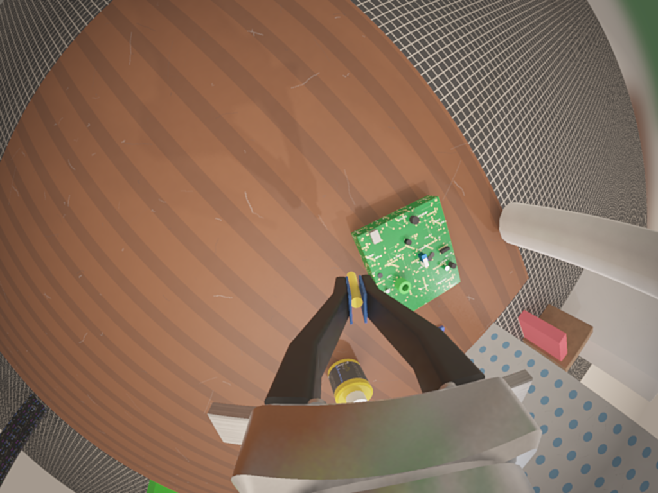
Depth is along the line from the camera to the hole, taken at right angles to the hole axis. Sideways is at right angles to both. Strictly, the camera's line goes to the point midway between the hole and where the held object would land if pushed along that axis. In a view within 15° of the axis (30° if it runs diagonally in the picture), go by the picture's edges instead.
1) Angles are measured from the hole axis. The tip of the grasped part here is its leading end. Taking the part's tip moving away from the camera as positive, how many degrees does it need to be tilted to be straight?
-8°
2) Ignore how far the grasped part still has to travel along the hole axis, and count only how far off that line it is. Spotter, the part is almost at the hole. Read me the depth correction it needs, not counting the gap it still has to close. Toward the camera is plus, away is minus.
-58 mm
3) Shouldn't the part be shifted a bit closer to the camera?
No
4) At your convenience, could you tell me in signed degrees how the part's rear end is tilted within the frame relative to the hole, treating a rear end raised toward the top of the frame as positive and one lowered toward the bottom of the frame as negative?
-9°
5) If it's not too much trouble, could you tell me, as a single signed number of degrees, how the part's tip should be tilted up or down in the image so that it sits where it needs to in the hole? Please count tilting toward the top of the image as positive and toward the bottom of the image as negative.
-9°
